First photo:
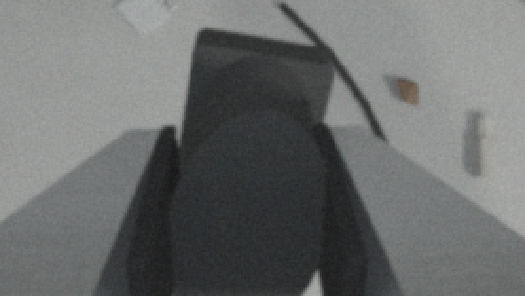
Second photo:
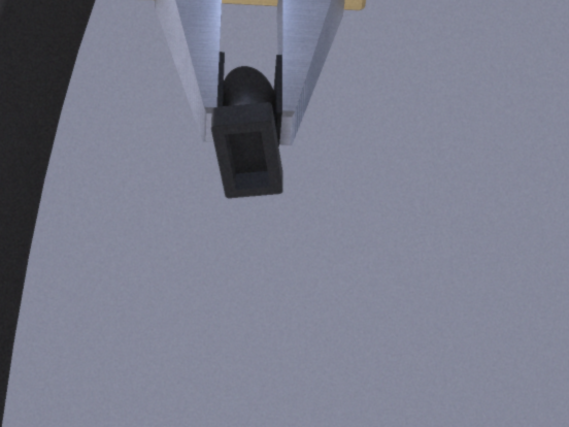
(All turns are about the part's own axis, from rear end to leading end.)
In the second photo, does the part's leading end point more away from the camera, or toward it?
Toward
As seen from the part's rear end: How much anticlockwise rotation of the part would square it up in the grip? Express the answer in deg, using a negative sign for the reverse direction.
11
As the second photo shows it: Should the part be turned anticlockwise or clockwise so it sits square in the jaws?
Clockwise
